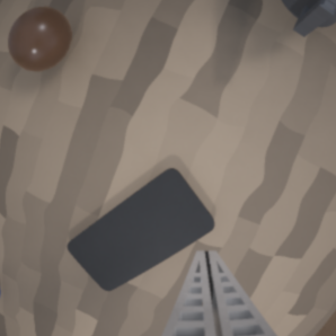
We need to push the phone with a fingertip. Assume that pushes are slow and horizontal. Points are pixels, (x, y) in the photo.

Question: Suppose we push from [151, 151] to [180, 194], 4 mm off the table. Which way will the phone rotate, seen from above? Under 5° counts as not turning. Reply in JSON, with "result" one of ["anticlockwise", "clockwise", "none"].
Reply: {"result": "clockwise"}
